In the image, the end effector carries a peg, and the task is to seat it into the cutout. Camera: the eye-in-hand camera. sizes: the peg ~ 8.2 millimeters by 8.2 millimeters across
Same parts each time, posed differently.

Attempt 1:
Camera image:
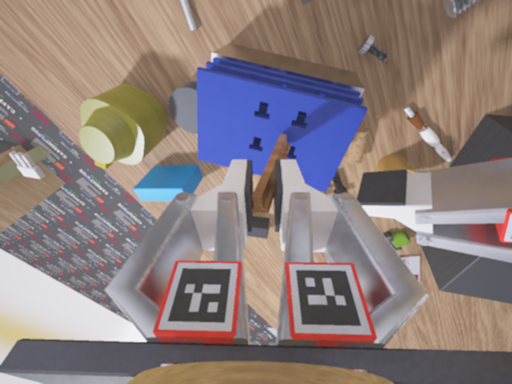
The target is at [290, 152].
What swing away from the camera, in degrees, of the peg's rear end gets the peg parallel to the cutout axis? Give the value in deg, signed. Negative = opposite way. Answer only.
4.4

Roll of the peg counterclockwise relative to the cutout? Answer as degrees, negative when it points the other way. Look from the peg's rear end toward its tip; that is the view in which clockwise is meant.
17.1
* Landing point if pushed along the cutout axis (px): [284, 138]

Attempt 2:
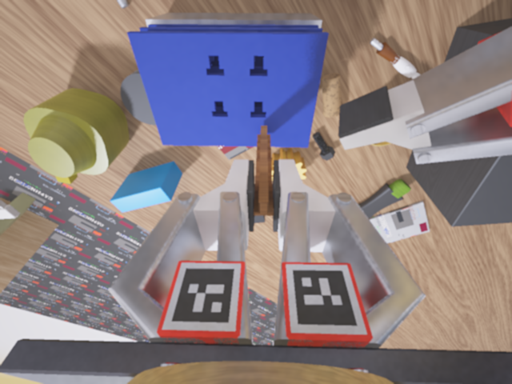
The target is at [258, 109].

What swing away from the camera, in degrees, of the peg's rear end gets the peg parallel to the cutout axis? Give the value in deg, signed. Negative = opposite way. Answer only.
0.0

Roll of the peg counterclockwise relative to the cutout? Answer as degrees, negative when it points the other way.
1.2
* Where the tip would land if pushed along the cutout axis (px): [263, 129]

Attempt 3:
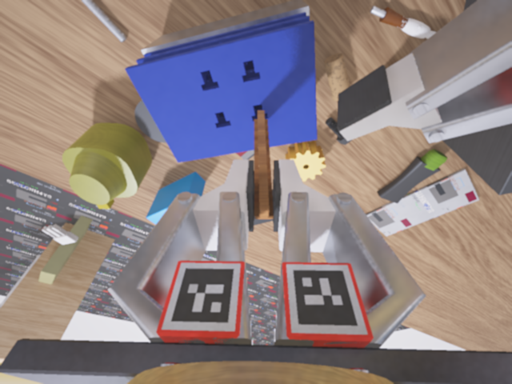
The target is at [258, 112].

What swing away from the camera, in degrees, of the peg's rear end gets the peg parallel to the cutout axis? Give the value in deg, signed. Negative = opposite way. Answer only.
-9.8

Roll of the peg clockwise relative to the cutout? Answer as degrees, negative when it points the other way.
10.8
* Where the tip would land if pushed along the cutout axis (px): [260, 114]

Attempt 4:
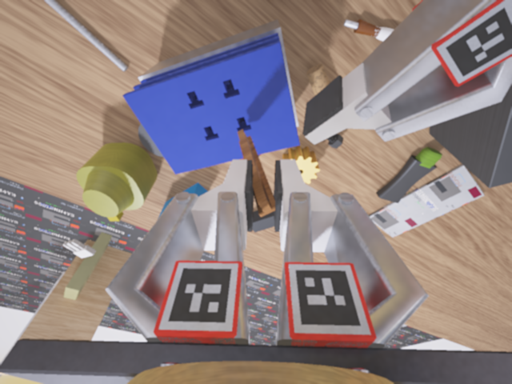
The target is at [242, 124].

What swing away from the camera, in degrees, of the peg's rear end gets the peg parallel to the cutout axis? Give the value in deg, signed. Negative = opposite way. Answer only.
5.1

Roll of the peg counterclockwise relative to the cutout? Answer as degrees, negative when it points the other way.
8.1
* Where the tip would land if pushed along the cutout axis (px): [243, 128]

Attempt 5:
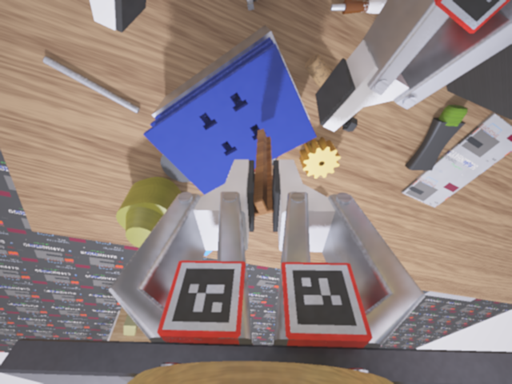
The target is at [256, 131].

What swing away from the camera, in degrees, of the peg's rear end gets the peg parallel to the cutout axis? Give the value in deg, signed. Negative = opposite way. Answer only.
1.9

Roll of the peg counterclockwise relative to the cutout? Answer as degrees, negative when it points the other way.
-10.0
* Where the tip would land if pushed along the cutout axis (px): [261, 128]

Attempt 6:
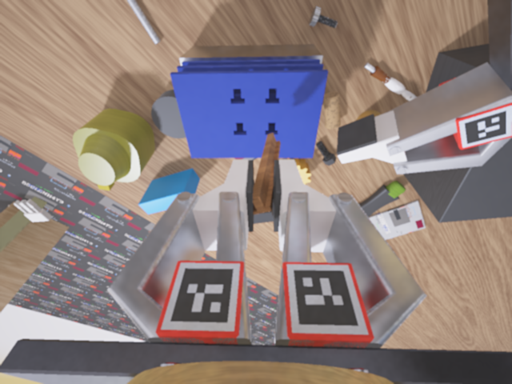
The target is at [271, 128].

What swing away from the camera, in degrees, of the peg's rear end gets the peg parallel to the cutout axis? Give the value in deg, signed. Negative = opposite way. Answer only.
6.6

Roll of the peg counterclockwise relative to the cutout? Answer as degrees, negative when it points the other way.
22.1
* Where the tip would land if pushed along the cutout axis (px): [271, 122]

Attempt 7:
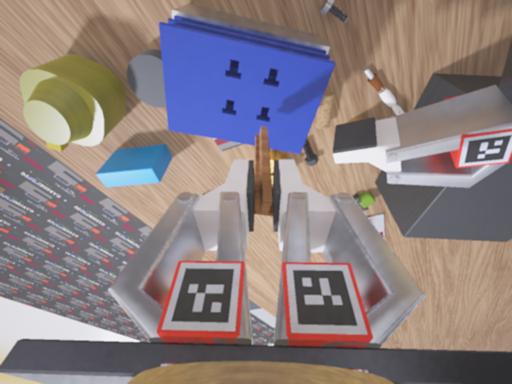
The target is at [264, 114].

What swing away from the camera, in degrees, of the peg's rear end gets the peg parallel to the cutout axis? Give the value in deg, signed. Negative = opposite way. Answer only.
2.0

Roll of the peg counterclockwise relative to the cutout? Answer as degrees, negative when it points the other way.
0.5
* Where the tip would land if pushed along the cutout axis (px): [263, 120]

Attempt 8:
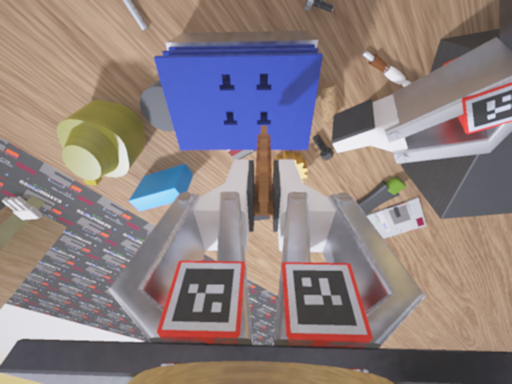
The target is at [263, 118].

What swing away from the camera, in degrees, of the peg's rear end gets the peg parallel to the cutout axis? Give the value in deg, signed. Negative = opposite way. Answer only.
0.0

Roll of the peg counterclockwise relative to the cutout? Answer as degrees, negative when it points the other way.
0.0
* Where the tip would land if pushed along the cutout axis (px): [263, 118]
